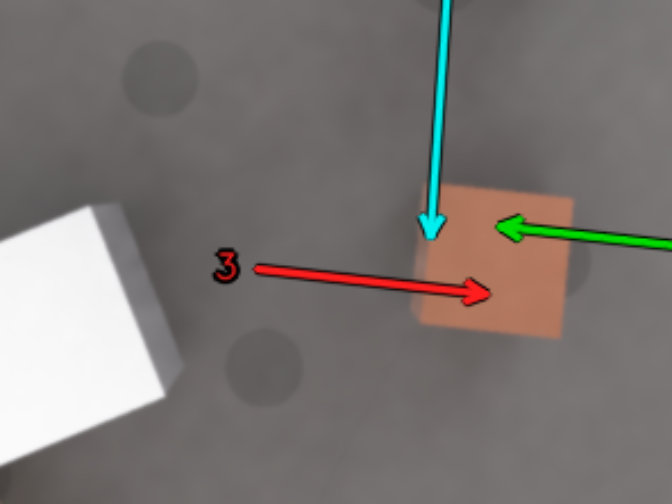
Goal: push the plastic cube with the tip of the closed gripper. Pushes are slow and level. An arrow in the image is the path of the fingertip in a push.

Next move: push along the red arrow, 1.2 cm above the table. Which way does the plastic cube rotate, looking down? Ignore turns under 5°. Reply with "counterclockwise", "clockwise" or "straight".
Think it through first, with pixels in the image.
The push goes from [257, 269] to [485, 294].
In the image, it goes mostly right.
The center of mass is at [488, 256].
The push's line passes below the center of mass.
Pushing right, below the center of mass, turns it counterclockwise.
Answer: counterclockwise
